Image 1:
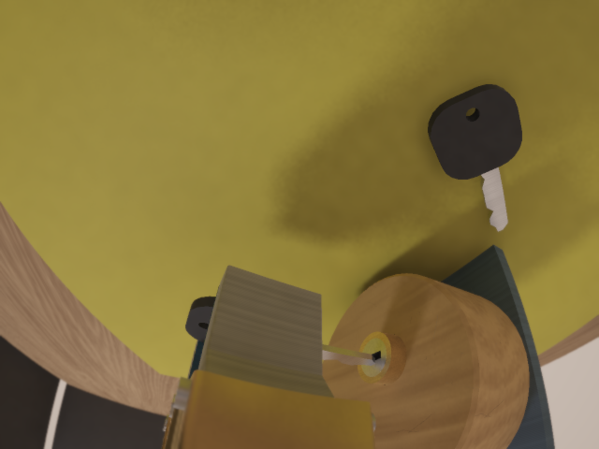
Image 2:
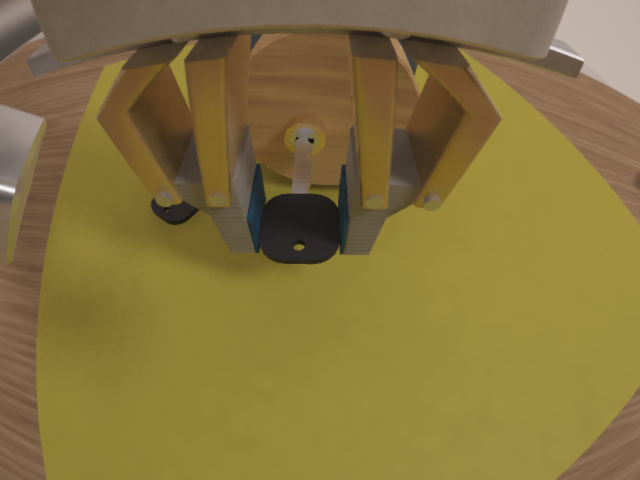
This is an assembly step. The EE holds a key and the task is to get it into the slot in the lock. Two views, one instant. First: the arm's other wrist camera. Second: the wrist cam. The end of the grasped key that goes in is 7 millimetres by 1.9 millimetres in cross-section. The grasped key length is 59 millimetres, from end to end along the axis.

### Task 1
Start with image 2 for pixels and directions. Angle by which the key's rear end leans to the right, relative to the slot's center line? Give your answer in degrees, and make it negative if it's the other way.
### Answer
+4

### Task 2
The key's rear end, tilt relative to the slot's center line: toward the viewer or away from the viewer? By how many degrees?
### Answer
away, 3°

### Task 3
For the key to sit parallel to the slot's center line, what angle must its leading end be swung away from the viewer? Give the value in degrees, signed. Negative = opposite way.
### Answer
+3

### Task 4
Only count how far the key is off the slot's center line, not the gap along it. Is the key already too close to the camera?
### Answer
Yes

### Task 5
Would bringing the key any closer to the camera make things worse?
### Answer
Yes
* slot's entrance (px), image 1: (373, 357)
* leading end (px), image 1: (373, 361)
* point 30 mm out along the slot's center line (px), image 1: (289, 342)
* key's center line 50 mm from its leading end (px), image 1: (218, 325)
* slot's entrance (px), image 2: (304, 140)
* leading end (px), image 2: (304, 137)
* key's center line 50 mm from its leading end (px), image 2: (299, 238)
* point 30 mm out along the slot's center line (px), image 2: (297, 190)
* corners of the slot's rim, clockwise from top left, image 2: (295, 137), (314, 138), (313, 143), (295, 141)
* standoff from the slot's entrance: 0.3 mm
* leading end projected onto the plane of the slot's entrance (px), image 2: (304, 137)
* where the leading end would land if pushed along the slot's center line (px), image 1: (373, 362)

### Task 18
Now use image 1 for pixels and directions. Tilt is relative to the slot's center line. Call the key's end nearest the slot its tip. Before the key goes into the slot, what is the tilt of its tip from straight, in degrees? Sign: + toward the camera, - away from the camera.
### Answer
+4°

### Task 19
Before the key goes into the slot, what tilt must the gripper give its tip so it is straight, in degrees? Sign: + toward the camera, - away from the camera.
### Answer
-4°
